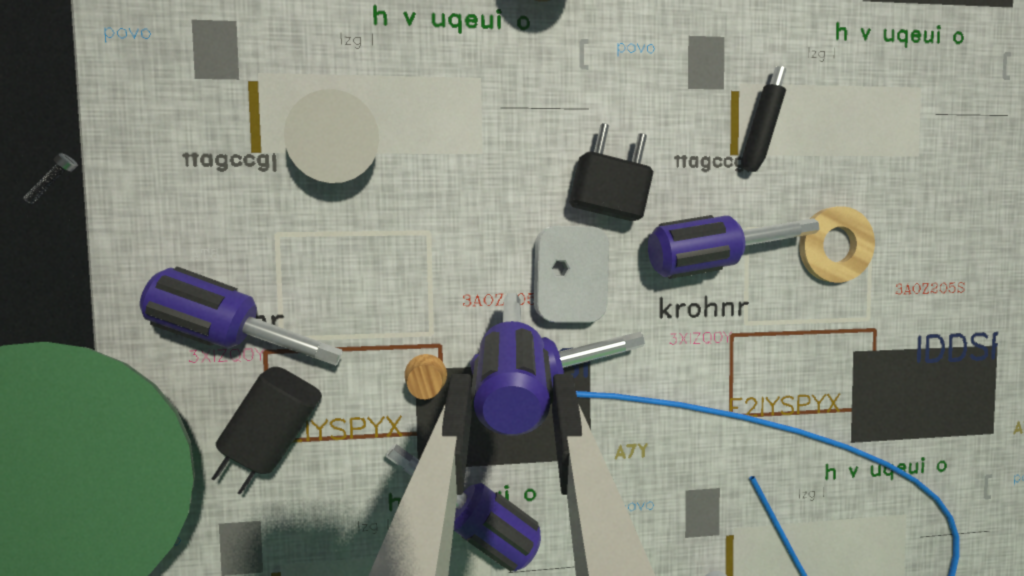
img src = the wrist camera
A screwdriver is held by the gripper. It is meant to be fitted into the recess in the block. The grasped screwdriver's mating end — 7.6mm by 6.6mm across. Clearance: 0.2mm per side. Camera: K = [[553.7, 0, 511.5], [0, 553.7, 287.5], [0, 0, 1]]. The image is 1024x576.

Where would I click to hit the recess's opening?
(560, 268)
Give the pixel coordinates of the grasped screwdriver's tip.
(512, 299)
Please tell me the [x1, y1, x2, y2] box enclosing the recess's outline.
[552, 261, 568, 275]
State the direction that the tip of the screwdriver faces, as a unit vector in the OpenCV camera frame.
[0.00, -0.40, 0.91]
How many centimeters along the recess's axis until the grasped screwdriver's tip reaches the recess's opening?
Unclear from nearly end-on: probably 0.50 to 3.20 cm. A look from the side would help.
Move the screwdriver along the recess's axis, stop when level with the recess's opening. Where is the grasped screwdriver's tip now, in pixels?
(509, 297)
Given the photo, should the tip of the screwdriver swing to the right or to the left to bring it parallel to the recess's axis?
left
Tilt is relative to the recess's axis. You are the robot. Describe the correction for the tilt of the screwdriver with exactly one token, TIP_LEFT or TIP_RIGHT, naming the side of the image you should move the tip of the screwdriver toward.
TIP_LEFT
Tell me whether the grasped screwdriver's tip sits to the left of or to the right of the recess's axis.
left
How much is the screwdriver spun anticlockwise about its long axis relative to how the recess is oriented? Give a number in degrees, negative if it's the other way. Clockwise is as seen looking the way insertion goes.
2
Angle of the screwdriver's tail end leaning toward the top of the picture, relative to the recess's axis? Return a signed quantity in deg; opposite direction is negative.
-20
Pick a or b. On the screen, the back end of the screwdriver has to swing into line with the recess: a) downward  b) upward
b
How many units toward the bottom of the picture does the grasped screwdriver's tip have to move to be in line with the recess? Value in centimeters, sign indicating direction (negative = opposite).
-1.33
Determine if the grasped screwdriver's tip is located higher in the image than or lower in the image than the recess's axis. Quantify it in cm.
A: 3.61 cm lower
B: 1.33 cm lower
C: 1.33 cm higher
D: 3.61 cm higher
B
